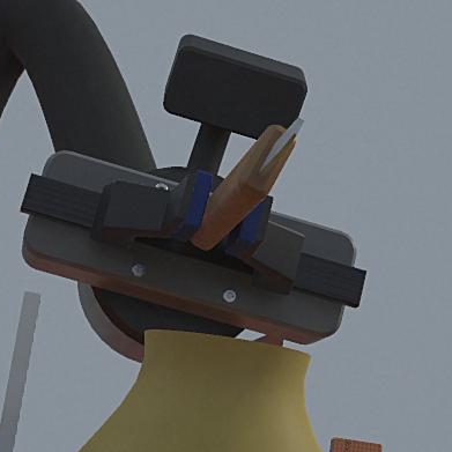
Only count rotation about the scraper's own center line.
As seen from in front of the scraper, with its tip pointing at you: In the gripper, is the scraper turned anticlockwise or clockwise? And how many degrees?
14° clockwise
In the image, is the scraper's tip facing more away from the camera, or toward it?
Toward
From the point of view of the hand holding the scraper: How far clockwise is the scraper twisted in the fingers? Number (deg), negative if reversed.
-14
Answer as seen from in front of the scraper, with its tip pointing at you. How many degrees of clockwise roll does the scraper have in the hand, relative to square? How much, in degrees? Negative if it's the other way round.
14
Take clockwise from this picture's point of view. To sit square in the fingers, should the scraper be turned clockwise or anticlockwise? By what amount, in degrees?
14° anticlockwise
